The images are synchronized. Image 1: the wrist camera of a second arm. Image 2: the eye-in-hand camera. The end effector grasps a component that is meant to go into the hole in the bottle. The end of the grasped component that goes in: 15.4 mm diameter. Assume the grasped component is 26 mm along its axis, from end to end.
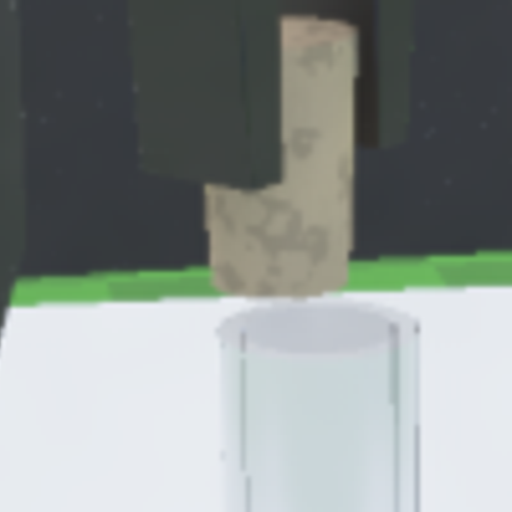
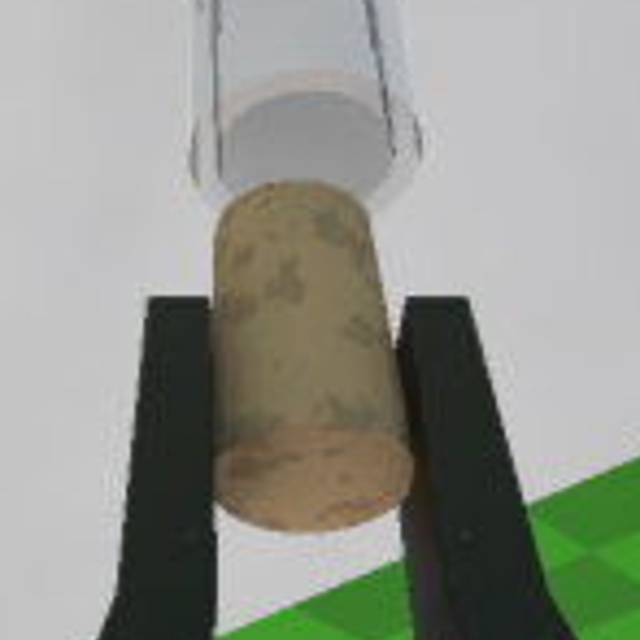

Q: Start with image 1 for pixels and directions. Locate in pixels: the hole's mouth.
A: [318, 329]
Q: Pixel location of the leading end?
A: [280, 280]
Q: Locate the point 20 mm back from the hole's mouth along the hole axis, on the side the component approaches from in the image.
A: [315, 140]
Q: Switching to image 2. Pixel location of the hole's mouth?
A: [305, 158]
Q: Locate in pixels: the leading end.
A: [292, 235]
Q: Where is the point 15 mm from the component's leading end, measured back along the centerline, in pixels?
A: [302, 367]
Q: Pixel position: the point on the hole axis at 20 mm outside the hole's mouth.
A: [321, 333]
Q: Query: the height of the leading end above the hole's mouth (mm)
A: 4.0
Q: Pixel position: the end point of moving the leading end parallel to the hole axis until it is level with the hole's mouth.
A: [289, 203]
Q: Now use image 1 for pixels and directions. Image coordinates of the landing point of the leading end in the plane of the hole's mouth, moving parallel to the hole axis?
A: [280, 316]
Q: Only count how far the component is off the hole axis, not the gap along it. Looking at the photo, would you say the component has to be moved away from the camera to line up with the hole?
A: No
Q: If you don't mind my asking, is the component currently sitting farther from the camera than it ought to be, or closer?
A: farther
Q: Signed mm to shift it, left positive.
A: -3.9 mm
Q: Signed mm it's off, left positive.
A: 3.9 mm
